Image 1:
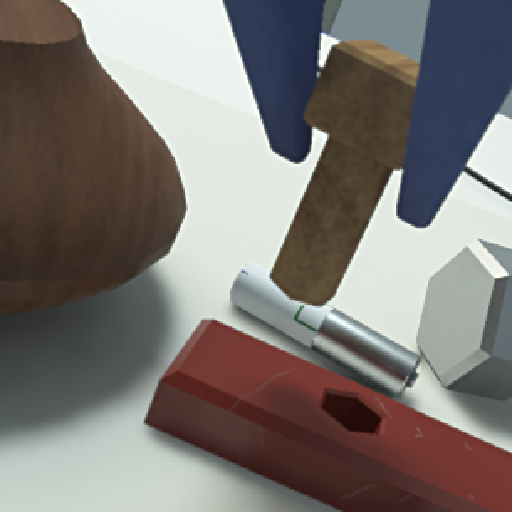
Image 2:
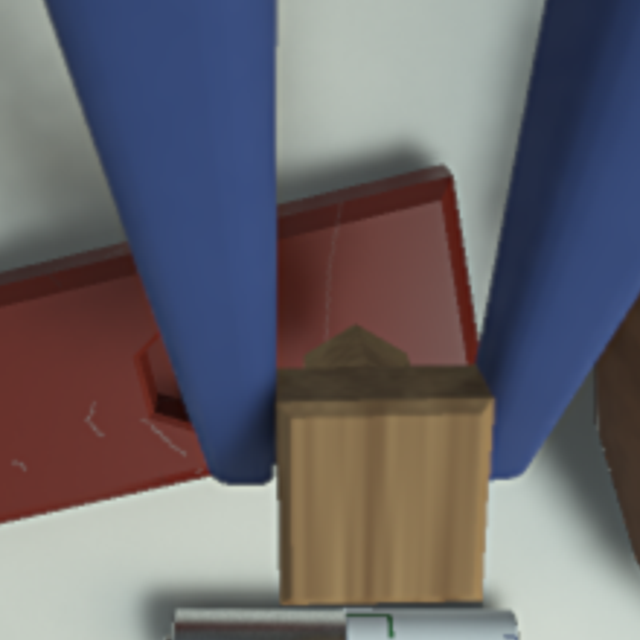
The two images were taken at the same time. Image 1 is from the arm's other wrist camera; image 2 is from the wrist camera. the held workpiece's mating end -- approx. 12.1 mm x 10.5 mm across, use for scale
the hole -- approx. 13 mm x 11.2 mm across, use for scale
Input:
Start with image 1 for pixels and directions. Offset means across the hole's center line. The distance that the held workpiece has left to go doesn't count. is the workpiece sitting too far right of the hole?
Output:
no
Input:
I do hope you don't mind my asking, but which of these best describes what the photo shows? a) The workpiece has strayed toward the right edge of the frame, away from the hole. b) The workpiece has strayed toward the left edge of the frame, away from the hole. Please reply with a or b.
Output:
b
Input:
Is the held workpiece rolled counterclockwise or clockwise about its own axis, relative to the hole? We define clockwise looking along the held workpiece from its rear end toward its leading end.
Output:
Clockwise
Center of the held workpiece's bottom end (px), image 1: (300, 290)
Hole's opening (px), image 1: (353, 411)
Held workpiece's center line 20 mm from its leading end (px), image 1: (347, 184)
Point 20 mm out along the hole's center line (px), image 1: (402, 318)
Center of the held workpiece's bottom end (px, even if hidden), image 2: (354, 381)
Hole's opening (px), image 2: (194, 375)
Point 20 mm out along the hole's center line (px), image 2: (188, 425)
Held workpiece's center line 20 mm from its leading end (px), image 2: (367, 437)
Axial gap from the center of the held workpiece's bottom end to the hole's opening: 16.8 mm
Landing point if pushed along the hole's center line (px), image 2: (345, 343)
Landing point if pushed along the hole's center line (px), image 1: (264, 370)
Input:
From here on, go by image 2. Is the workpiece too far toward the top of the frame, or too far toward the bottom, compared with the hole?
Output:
Too far toward the top
